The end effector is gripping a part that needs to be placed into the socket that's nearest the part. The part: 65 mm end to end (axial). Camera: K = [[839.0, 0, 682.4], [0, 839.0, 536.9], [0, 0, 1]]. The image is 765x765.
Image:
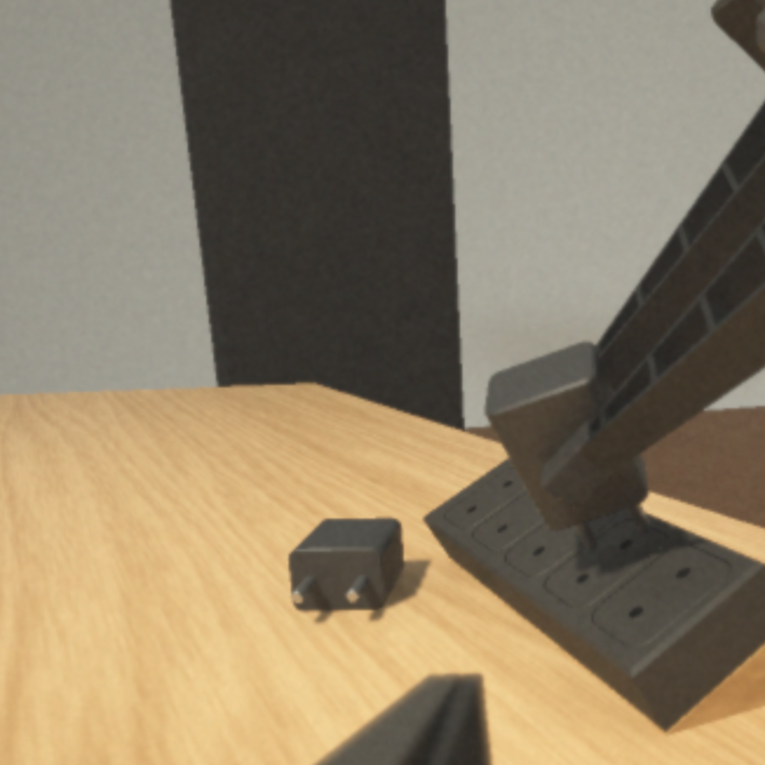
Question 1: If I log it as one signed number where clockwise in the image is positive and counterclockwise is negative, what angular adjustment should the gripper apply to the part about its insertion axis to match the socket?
-33°

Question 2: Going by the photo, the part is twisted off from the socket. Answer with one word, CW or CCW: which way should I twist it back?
CCW

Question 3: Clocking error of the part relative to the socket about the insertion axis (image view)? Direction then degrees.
CW 33 deg

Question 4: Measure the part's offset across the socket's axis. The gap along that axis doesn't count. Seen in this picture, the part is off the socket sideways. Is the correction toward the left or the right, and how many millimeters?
Toward the left, 8 mm

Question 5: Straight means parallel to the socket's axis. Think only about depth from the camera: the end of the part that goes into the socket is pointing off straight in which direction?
Away from the camera

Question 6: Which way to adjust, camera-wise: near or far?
Near.

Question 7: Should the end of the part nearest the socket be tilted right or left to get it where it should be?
right

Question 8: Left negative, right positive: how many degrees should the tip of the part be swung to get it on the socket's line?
2°

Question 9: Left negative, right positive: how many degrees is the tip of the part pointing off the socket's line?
-2°
